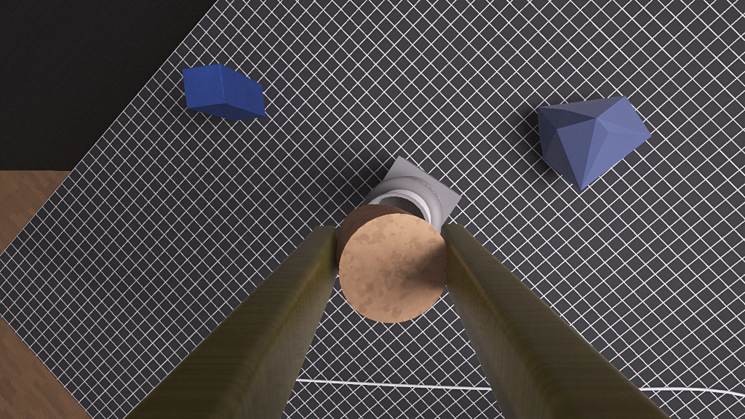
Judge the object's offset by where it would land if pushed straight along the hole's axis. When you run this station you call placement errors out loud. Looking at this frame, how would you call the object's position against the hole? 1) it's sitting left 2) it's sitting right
1
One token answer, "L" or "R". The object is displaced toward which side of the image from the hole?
L
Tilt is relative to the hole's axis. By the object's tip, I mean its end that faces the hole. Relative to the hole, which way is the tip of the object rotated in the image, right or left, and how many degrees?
Left, 19 degrees
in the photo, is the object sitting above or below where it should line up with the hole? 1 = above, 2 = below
1
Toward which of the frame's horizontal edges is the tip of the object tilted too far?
Toward the top edge
